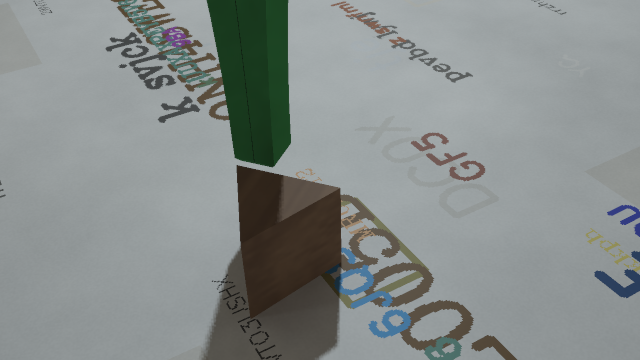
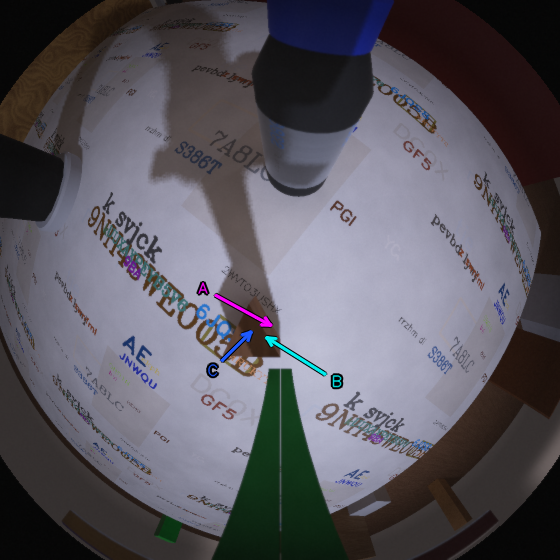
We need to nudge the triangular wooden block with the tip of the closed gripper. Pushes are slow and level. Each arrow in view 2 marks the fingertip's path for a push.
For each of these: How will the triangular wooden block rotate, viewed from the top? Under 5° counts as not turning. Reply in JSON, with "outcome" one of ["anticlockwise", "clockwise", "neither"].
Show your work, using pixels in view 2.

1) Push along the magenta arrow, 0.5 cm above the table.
Center of mass: (253, 331)
Path: (215, 295) to (270, 325)
Looking along the push, its line passes 0.6 cm left of the center of mass.
Pushing on the left turns it clockwise.
Answer: {"outcome": "clockwise"}
